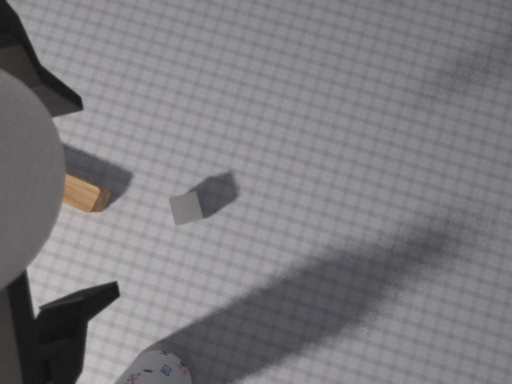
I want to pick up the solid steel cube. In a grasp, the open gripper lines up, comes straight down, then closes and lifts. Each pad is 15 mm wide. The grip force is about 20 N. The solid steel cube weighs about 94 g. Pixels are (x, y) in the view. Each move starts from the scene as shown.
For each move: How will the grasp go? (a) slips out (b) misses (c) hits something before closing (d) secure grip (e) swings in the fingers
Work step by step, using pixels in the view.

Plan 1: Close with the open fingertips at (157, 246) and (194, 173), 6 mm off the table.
Way in: clear.
The fingers overlap it by 17 mm from their tips.
They meet a corner or a slope.
That's too steep for friction to hold.
Answer: a

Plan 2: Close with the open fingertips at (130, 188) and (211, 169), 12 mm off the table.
Way in: clear.
Between the pads: nothing. They close 9 mm to the side of it.
Answer: b

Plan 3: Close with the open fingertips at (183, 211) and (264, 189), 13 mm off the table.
Way in: a finger hits the solid steel cube at (182, 219).
Answer: c

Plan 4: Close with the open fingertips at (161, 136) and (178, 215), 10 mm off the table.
Way in: a finger hits the solid steel cube at (172, 215).
Answer: c
